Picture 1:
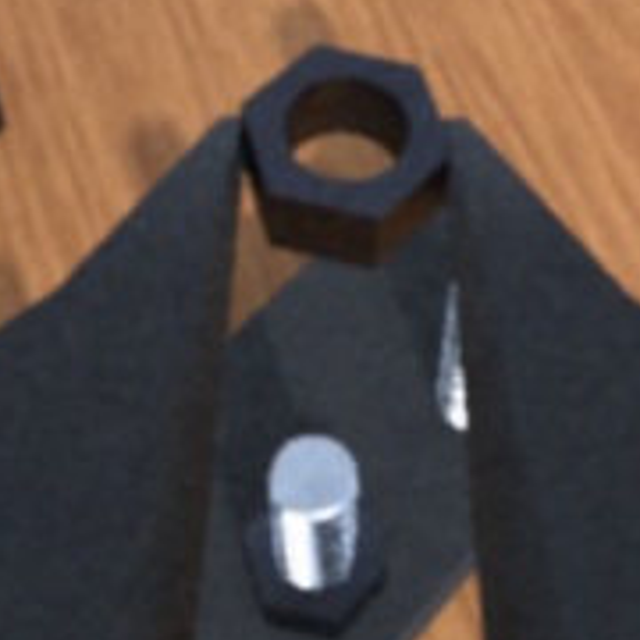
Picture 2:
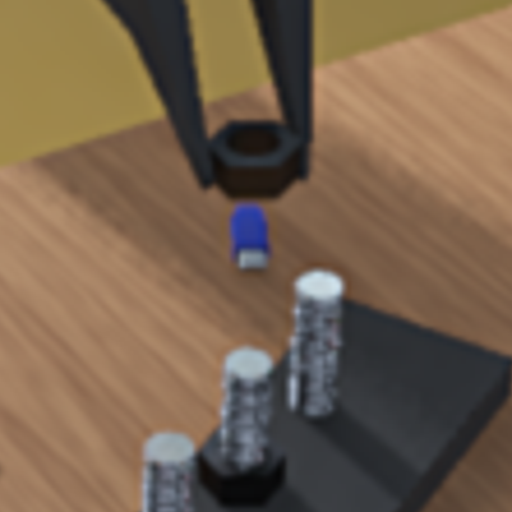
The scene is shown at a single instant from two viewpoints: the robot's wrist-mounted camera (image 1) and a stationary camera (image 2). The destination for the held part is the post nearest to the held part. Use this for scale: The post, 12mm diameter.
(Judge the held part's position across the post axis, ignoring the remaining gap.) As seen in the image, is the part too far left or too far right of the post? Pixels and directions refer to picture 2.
Too far left

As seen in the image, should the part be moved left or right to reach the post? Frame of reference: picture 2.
Right

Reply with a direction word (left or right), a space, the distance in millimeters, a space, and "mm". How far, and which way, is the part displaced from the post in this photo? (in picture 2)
left 1.4 mm

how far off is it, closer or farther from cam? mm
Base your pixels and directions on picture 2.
closer, 8.4 mm

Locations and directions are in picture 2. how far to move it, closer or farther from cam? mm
farther, 8.4 mm

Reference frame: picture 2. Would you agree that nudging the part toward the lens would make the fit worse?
Yes
